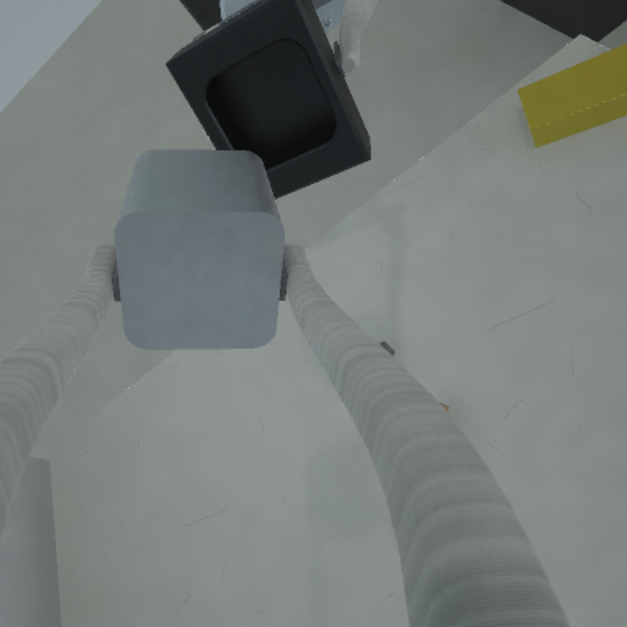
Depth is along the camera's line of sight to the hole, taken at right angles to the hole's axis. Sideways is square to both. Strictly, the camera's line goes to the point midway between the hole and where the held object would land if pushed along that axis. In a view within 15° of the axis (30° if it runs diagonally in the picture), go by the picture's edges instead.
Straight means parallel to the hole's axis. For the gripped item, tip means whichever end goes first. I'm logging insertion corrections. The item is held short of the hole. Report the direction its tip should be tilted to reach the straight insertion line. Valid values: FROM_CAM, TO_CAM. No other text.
TO_CAM

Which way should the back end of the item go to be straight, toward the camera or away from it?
Away from the camera, by 12°.

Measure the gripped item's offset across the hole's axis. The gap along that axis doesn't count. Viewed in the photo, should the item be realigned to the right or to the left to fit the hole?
Right

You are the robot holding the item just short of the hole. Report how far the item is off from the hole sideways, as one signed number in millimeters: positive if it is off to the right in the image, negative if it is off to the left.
-8.7 mm

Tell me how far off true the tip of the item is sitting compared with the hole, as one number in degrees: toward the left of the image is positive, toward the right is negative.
11°

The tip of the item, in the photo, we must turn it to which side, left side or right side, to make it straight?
right

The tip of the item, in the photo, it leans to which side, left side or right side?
left

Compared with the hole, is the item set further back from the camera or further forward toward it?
Further back

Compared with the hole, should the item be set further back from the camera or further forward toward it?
Further forward

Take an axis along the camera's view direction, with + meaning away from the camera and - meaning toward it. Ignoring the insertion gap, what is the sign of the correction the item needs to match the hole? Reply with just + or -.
-

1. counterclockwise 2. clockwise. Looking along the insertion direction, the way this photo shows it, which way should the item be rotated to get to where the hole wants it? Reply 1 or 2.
1
